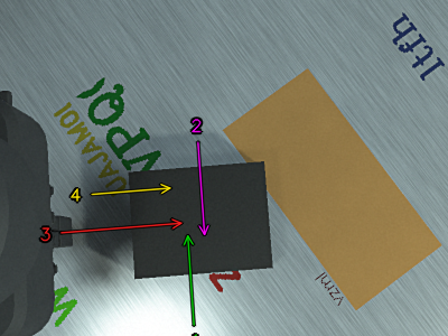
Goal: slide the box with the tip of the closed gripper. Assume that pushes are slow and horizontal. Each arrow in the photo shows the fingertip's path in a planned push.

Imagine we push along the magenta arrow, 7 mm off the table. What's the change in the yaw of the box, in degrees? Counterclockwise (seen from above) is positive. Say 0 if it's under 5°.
0

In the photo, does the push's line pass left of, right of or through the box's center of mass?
Through it

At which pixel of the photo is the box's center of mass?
[202, 220]

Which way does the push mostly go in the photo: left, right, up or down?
down

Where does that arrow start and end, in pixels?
From [197, 142] to [204, 234]
